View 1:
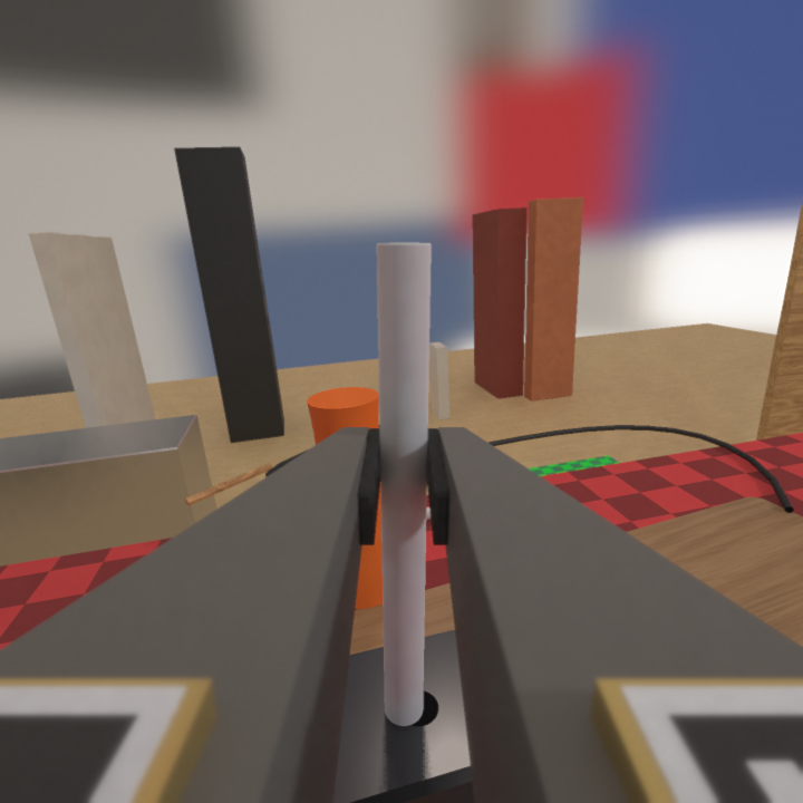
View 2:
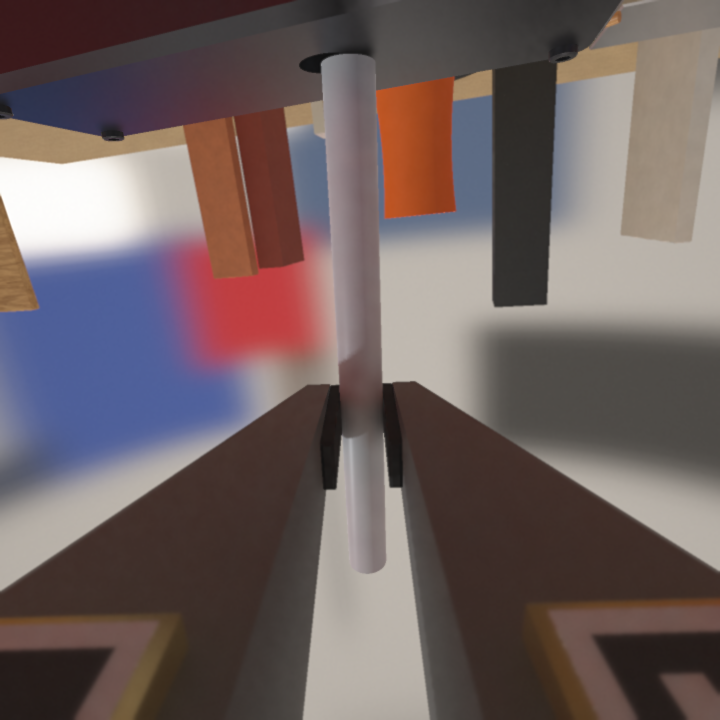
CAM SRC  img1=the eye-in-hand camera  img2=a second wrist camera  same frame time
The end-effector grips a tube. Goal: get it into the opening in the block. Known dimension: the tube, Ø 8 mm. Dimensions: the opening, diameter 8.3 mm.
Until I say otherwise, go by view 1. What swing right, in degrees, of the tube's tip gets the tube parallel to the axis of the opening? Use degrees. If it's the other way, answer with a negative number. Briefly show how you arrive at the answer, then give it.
Tip at (403, 707)
50 mm back along its center line: (403, 492)
If it were straight, that would be at (386, 493)
The difference has a component of 17.2 px right
At about 5.77 px/mm, that's 17.2 / 5.77 = 3.0 mm
Its tail end leans asin(3.0 / 50) = 3° that way, so its tip points left
Answer: 3
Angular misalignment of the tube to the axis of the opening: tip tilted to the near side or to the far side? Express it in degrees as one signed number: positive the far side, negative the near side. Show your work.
Tip at (403, 707)
50 mm back along its center line: (403, 492)
If it were straight, that would be at (386, 493)
The difference has a component of 0.1 px to the near side
At about 2.8 px/mm, that's 0.1 / 2.8 = 0.0 mm
Its tail end leans asin(0.0 / 50) = 0° that way
Answer: 0
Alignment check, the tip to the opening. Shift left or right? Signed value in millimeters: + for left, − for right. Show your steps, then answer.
Tip at (403, 707), opening at (418, 707)
Gap along the axis ≈ 0.4 mm
Pushed straight in, it lands at (403, 709)
Its miss has a component of 15.0 px left
Scale that way ≈ 4.82 px/mm
Offset = 15.0 / 4.82 = 3.1 mm
Answer: -3.1
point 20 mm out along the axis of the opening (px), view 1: (413, 631)
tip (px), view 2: (348, 63)
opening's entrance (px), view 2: (327, 63)
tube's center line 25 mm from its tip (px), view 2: (355, 241)
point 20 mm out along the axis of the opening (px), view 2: (342, 208)
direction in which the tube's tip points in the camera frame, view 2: [-0.04, -0.95, -0.32]
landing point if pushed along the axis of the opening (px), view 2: (348, 60)
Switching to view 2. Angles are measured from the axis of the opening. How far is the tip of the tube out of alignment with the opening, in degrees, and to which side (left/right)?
3 degrees, right
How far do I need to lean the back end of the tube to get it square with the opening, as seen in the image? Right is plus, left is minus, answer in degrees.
3°
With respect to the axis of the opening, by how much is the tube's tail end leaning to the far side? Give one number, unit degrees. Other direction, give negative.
0
